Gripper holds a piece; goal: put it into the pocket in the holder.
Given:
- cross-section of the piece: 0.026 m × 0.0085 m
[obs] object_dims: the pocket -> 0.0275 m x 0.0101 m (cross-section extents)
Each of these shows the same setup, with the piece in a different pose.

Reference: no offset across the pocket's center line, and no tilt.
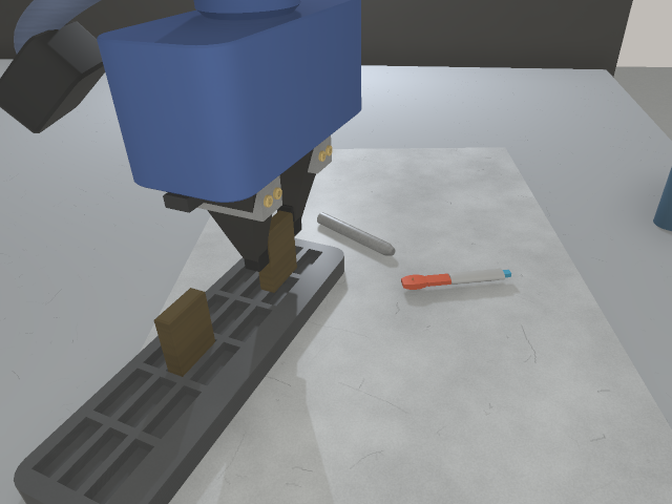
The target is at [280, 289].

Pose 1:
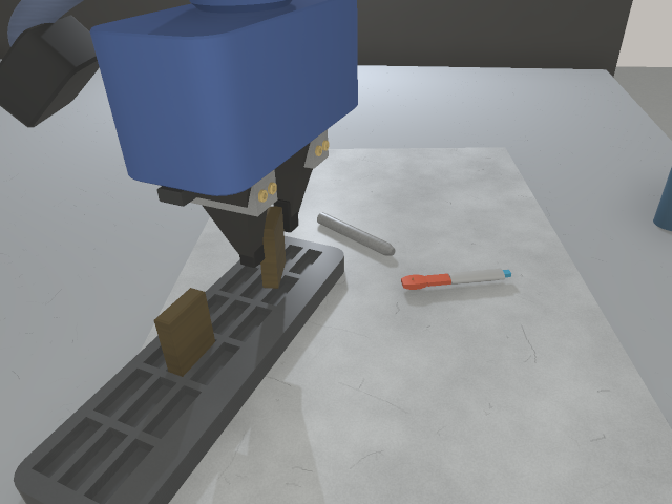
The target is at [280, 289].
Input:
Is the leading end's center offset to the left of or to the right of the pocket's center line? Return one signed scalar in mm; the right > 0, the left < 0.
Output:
-2.4
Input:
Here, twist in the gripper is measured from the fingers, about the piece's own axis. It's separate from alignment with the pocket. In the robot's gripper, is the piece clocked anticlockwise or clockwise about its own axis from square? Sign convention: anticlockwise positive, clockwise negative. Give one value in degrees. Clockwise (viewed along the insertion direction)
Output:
20.4
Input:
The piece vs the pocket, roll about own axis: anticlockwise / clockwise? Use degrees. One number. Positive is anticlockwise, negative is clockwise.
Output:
20.4
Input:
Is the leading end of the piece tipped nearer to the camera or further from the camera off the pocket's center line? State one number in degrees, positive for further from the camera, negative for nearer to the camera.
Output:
0.3
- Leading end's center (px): [275, 275]
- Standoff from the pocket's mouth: 9.9 mm

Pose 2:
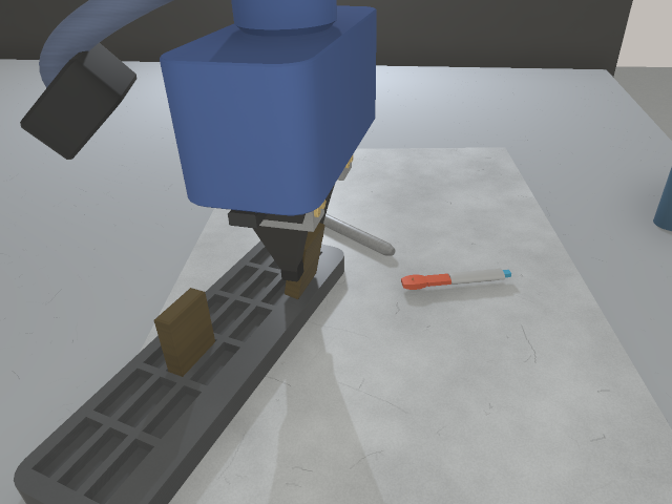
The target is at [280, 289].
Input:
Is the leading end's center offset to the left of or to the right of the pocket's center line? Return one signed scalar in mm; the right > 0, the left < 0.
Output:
11.6
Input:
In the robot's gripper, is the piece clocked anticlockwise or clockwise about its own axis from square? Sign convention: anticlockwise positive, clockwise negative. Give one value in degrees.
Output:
-5.6
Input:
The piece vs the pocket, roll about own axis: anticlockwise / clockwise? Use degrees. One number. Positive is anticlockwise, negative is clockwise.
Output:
3.7
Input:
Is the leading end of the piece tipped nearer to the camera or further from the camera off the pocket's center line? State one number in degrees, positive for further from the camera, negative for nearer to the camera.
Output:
7.2
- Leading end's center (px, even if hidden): [300, 284]
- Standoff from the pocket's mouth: 1.2 mm

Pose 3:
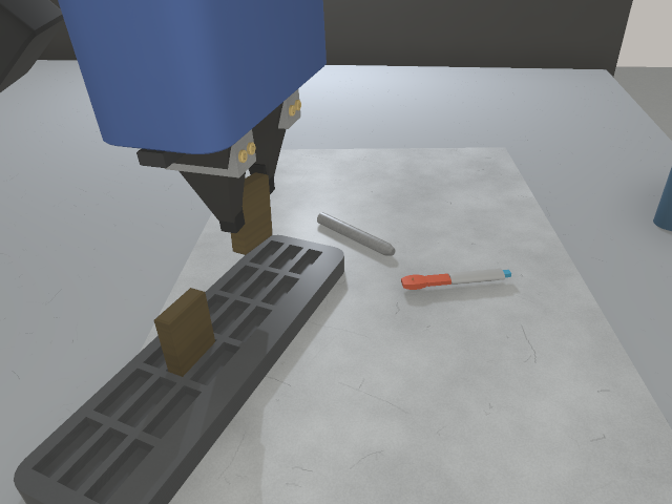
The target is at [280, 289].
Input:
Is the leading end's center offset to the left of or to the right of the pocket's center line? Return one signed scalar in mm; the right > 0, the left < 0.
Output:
-12.1
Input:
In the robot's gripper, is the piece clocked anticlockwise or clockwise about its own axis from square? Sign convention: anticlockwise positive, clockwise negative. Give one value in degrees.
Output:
-8.7
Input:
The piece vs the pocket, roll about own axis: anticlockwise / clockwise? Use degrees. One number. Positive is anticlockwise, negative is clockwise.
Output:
-2.3
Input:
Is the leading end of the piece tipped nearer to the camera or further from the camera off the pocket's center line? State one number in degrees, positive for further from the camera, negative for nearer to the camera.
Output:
-3.5
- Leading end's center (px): [253, 244]
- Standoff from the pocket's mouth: 27.3 mm

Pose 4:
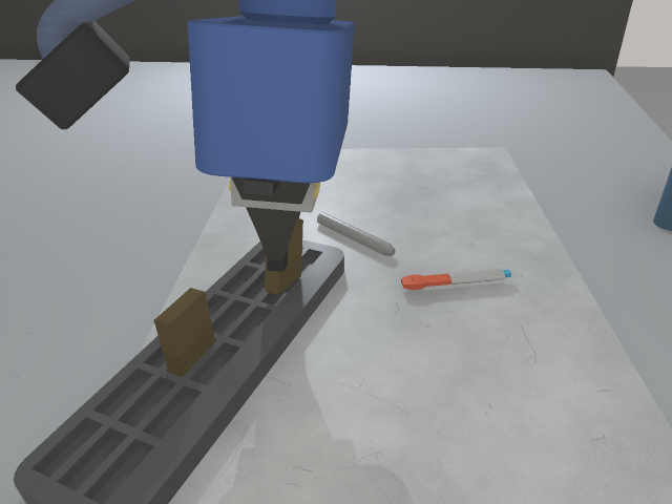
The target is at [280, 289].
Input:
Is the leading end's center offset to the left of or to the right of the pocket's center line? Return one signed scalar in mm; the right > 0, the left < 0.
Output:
1.9
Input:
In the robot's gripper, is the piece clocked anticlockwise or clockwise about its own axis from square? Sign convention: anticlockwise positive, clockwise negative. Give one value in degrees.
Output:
-21.4
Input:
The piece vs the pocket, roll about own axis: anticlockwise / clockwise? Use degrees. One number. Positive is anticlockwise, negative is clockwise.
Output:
-1.1
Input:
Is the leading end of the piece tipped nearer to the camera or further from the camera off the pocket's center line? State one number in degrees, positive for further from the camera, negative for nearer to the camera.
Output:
-6.4
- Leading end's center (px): [283, 284]
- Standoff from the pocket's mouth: 2.1 mm

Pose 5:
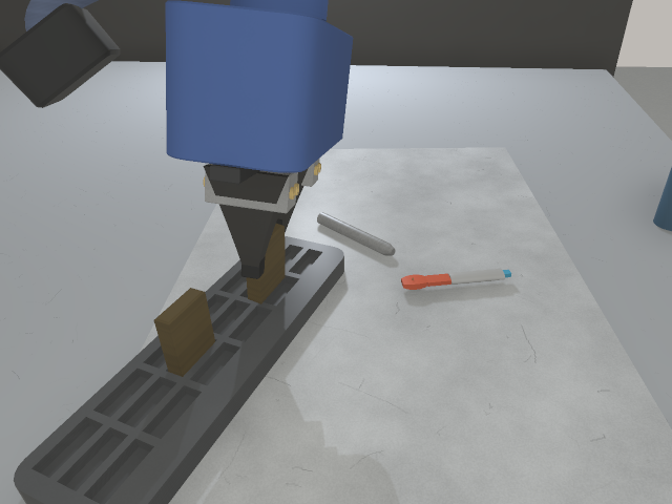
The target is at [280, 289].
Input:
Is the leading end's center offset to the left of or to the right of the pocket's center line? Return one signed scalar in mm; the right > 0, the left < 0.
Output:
-7.6
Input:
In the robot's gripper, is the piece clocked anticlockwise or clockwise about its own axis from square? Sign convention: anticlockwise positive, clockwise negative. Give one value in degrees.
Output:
-15.5
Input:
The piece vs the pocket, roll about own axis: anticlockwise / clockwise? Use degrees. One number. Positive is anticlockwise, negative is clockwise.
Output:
-0.7
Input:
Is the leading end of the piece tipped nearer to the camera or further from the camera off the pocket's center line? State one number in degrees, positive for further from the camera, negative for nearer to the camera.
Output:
5.6
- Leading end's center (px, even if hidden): [267, 288]
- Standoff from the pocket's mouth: 3.9 mm

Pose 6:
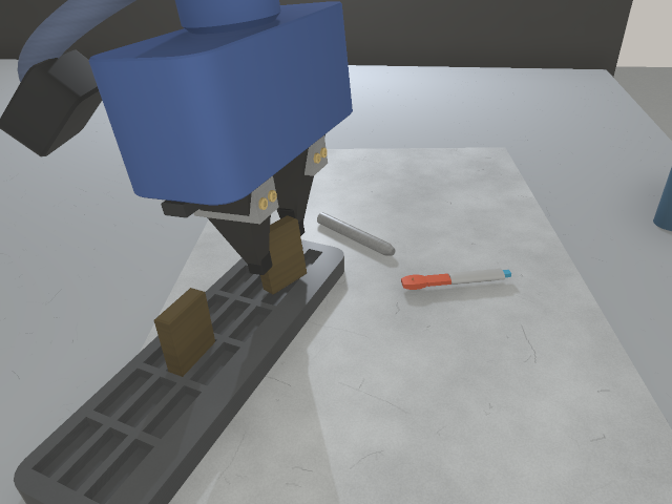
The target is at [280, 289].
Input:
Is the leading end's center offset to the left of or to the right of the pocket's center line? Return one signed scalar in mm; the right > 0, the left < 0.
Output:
3.3
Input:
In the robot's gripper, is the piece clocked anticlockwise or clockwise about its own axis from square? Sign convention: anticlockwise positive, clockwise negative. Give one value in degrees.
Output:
-20.1
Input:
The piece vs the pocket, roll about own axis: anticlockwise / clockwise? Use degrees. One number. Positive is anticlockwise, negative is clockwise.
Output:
-20.1
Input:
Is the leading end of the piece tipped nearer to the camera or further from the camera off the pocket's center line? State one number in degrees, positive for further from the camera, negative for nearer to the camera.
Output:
-2.5
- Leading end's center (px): [285, 282]
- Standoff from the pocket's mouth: 1.7 mm

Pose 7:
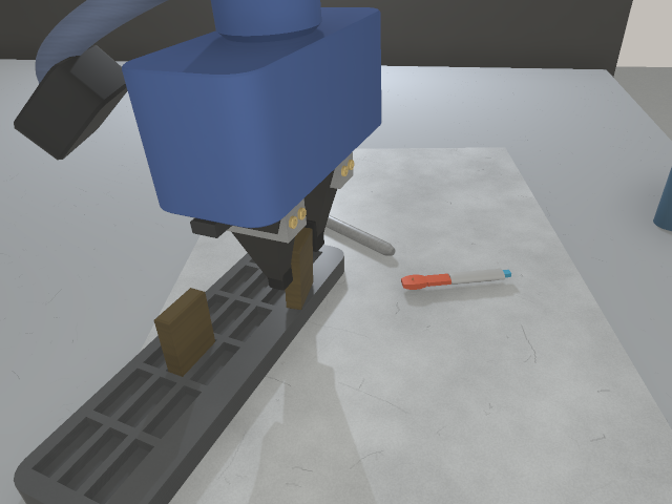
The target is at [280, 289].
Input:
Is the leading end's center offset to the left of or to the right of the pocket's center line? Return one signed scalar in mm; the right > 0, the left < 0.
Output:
10.6
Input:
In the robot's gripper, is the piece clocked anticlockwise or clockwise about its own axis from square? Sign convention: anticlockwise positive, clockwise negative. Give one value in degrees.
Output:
12.6
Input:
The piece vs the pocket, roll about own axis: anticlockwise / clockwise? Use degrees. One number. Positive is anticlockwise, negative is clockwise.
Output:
12.7
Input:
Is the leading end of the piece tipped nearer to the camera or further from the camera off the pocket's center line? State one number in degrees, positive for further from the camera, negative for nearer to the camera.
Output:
-0.2
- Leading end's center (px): [300, 295]
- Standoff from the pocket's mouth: 0.5 mm
